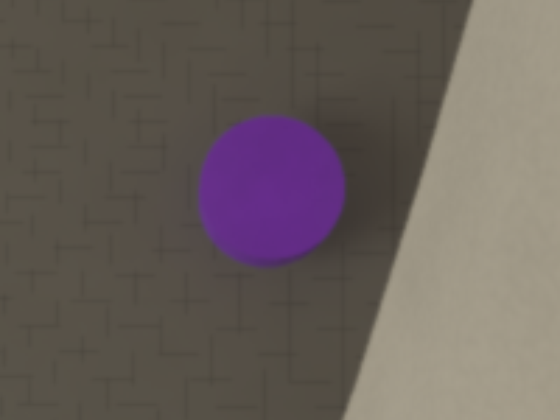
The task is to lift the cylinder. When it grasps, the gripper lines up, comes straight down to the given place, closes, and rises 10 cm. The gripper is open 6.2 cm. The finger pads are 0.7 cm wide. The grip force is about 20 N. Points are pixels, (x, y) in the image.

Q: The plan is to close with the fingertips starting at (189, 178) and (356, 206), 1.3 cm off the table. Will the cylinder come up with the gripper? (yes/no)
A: yes
